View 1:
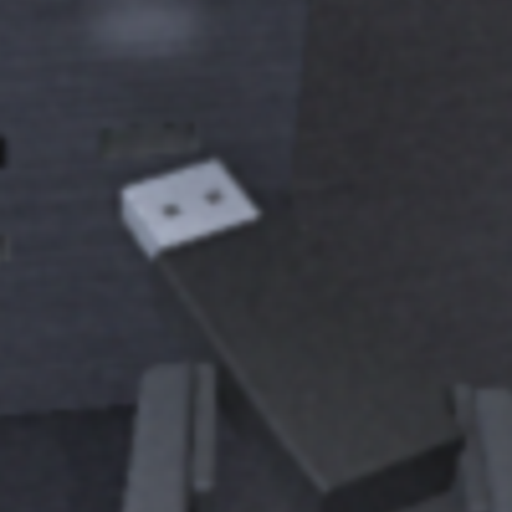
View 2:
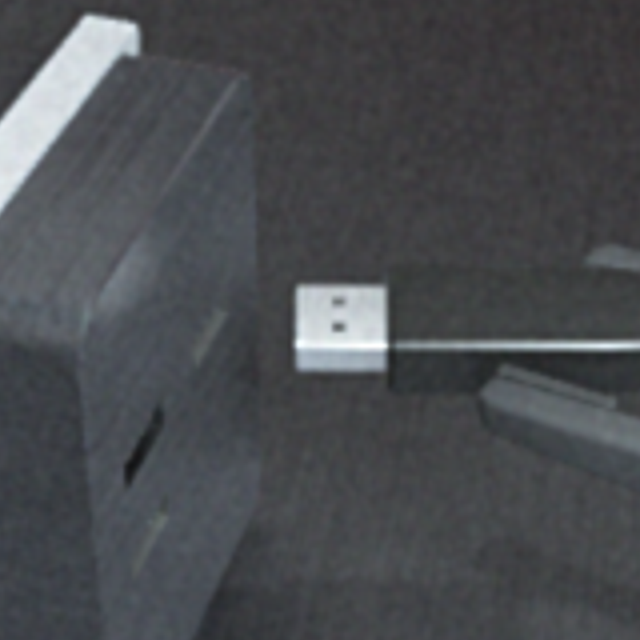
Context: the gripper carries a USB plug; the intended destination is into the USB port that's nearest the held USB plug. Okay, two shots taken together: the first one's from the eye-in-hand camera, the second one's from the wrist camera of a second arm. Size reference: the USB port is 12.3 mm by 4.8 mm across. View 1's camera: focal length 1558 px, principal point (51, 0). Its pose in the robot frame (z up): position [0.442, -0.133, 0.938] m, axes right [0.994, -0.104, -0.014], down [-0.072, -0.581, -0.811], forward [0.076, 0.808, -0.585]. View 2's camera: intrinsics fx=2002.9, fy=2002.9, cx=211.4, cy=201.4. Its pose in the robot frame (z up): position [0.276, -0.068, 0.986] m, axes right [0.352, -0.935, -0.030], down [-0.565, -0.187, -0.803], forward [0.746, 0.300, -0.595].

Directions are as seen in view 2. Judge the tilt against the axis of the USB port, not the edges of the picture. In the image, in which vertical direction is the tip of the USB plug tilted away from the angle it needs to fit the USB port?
Down
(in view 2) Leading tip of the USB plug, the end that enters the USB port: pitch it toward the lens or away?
Away
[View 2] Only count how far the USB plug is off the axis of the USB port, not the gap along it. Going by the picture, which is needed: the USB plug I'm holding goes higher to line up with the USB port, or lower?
lower
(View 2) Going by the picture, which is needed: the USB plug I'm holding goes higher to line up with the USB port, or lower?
lower
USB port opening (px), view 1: (149, 140)
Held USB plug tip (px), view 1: (169, 187)
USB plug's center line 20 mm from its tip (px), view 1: (255, 304)
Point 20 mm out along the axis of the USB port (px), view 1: (177, 256)
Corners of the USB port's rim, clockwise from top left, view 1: (100, 129), (200, 121), (198, 150), (100, 158)
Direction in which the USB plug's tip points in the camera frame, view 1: [-0.40, -0.52, 0.75]
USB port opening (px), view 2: (211, 327)
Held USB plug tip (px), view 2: (296, 327)
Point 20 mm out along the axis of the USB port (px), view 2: (353, 359)
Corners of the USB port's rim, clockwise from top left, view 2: (226, 286), (227, 313), (195, 369), (194, 342)
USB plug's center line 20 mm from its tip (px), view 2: (448, 328)
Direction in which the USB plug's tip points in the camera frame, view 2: [-1.00, 0.00, 0.07]
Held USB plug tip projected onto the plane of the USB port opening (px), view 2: (211, 309)
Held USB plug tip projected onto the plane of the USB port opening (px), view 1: (153, 121)
